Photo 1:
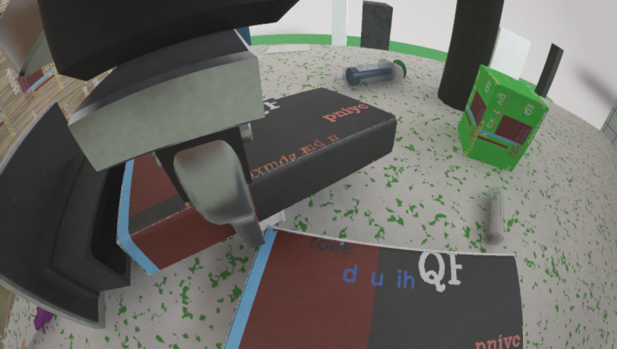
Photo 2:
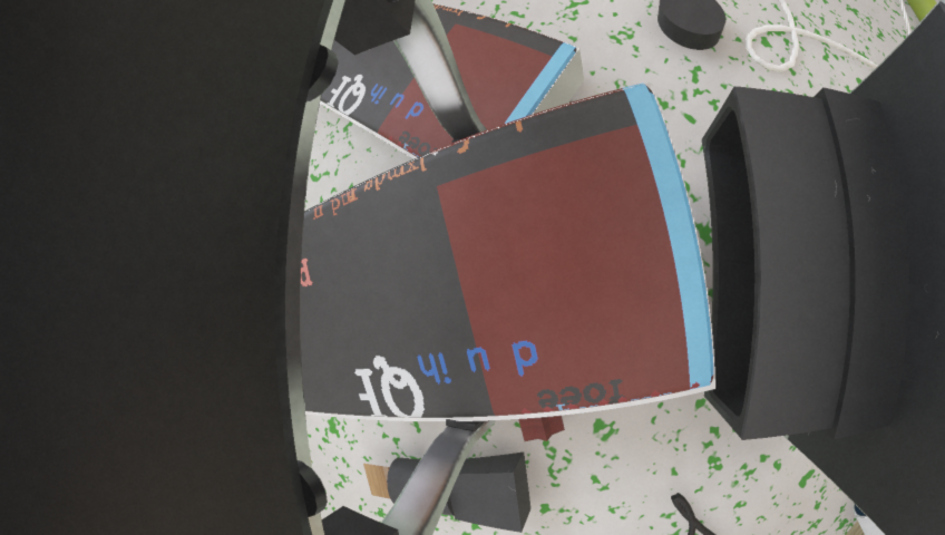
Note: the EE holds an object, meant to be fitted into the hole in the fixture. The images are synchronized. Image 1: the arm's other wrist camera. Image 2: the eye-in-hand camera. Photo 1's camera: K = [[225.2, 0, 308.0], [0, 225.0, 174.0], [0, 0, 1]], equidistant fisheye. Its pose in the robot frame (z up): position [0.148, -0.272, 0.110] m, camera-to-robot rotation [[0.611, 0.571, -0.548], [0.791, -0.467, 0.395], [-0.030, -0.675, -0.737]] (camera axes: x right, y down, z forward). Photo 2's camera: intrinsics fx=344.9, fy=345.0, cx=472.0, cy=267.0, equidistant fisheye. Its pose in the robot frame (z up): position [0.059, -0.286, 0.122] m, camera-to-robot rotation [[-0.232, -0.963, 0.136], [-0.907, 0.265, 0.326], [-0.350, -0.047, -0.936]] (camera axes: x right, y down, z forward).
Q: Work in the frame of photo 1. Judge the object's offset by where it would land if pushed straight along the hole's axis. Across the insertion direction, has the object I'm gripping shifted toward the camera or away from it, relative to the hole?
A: It has shifted toward the camera.
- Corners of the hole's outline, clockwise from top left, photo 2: [731, 104], [738, 421], [707, 389], [704, 144]
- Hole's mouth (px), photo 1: [118, 205]
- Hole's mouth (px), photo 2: [731, 262]
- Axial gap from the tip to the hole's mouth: 12.0 mm
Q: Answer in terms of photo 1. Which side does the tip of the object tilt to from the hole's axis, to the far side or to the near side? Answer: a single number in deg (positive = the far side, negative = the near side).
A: -12
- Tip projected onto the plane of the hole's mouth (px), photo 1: [114, 213]
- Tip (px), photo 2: [685, 233]
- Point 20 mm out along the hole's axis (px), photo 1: [148, 193]
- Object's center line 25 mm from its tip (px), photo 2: [581, 258]
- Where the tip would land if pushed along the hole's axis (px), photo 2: [732, 234]
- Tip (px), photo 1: [132, 207]
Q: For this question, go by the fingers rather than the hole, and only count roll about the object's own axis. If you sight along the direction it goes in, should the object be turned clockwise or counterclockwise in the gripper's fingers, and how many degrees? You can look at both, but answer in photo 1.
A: Counterclockwise, 9 degrees
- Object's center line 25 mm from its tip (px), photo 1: [178, 185]
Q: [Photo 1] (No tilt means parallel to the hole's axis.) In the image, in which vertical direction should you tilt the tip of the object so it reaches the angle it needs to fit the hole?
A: Up
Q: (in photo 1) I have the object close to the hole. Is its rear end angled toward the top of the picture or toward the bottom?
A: Top
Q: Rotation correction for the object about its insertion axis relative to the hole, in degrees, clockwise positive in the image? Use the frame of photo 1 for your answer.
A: -9
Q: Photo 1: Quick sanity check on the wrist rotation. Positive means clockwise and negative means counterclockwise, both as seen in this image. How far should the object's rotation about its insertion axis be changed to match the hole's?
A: -9°
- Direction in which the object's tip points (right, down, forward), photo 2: [0.89, -0.22, -0.39]
